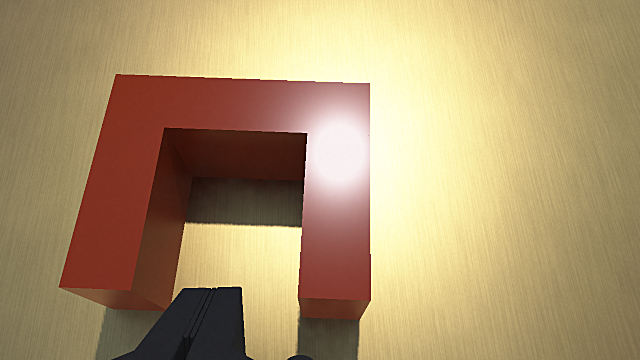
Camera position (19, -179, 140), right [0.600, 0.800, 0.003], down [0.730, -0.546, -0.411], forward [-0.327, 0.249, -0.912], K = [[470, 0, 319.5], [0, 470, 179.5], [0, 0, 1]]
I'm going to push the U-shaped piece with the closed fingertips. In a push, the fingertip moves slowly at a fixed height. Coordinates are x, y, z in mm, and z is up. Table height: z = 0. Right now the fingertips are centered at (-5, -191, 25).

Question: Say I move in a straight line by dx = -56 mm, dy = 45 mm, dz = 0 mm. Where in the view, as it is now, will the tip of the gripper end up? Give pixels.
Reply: (247, 81)

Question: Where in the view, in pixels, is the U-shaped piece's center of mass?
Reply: (241, 181)

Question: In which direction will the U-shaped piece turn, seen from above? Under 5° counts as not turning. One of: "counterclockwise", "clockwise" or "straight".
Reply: straight

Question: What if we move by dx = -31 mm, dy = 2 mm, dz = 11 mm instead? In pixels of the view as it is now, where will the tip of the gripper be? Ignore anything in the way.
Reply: (146, 213)

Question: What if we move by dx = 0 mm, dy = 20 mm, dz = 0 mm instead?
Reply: (285, 282)

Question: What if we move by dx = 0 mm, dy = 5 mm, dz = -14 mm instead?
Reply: (241, 327)
